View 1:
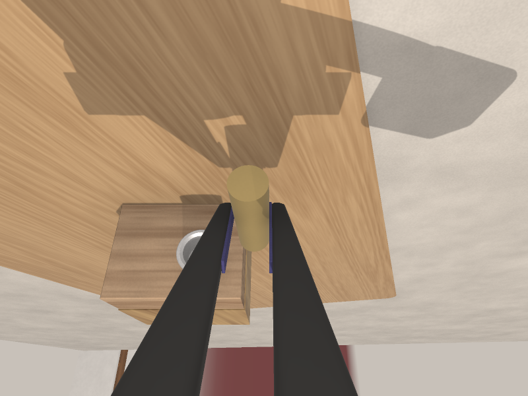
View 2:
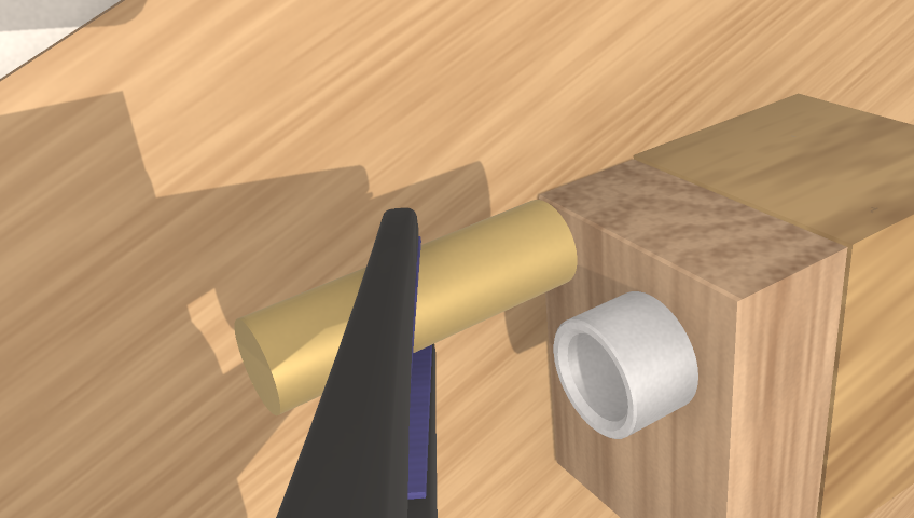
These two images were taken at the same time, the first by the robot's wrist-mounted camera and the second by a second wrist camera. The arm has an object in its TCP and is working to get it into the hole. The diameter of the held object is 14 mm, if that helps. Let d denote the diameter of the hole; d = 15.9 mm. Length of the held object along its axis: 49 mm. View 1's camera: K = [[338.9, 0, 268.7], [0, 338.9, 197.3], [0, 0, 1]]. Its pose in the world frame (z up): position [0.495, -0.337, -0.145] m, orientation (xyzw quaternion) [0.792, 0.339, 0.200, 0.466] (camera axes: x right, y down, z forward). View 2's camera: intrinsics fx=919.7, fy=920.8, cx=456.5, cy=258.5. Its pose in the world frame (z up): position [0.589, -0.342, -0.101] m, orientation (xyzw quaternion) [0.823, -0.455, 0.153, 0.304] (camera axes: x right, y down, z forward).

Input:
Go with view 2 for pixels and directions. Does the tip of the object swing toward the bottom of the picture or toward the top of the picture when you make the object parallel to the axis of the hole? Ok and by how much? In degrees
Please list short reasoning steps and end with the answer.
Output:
Tip at [548, 241]
30 mm back along its center line: [383, 313]
If it were straight, that would be at [380, 310]
The difference has a component of 4.0 px toward the bottom of the picture
At about 6.98 px/mm, that's 4.0 / 6.98 = 0.6 mm
Its rear end leans asin(0.6 / 30) = 1° that way, so its tip points toward the top of the picture
So: 1° down
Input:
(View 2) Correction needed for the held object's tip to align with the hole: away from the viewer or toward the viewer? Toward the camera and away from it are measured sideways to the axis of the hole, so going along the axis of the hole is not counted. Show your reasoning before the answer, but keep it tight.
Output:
View 2: tip at [548, 241], hole at [591, 380]
View 1: tip at [254, 237], hole at [199, 250]
Let g be the gap along the axis, d the offset away from view 2's camera, and s the offset downward in view 2
s ≈ -23.1 mm
In view 2 it looks -3.9 mm out along the axis: 0.87 g + 0.49 d + 0.04 s = -3.9
In view 1 it looks -6.3 mm out along the axis: 0.39 g + 0.91 d - 0.13 s = -6.3
Solving: g = 3.1 mm, d = -11.5 mm
So: Away
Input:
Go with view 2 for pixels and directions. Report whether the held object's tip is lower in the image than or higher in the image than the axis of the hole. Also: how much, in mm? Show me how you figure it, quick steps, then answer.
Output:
Tip at [548, 241], hole at [591, 380]
Gap along the axis ≈ 3.2 mm
Pushed straight in, it lands at [564, 235]
Its miss has a component of 143.1 px toward the top of the picture
Scale that way ≈ 6.18 px/mm
Offset = 143.1 / 6.18 = 23.2 mm
So: 23.2 mm higher
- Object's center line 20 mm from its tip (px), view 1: [252, 219]
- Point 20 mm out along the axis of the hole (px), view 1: [190, 233]
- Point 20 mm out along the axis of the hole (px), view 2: [492, 429]
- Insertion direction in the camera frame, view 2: [0.84, -0.33, 0.42]
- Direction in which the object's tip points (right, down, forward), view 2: [0.83, -0.35, 0.44]
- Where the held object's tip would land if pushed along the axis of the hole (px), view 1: [254, 239]
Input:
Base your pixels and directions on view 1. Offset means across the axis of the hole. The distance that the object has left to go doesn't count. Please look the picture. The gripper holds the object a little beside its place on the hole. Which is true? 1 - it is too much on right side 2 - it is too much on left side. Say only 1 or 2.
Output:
1
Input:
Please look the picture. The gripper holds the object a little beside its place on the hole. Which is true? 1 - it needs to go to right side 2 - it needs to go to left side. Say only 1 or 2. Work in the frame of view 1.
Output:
2
